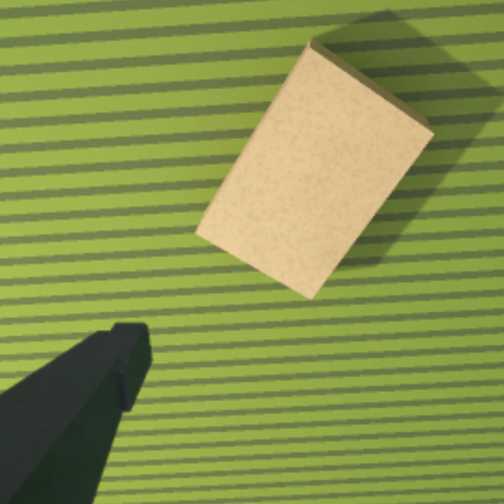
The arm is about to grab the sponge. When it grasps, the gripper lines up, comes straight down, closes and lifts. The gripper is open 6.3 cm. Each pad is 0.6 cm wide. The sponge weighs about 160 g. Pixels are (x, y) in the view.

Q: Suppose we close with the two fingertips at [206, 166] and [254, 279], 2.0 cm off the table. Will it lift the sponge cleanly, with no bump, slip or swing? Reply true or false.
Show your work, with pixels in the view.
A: Way in: clear.
The fingers overlap it by 0.9 cm from their tips.
They meet a corner or a slope.
That's too steep for friction to hold.
Answer: false
